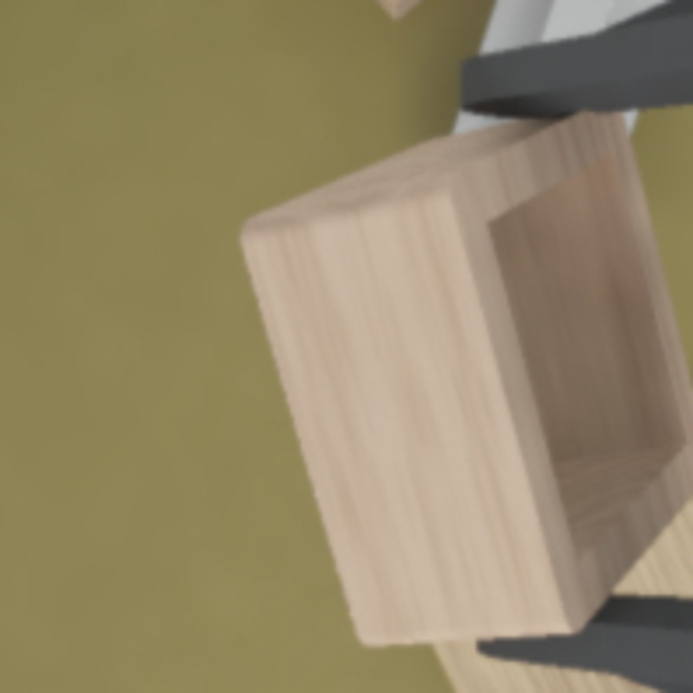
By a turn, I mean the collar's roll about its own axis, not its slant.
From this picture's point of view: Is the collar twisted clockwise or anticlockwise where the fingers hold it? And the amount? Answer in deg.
16° anticlockwise
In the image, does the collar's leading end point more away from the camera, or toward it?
away
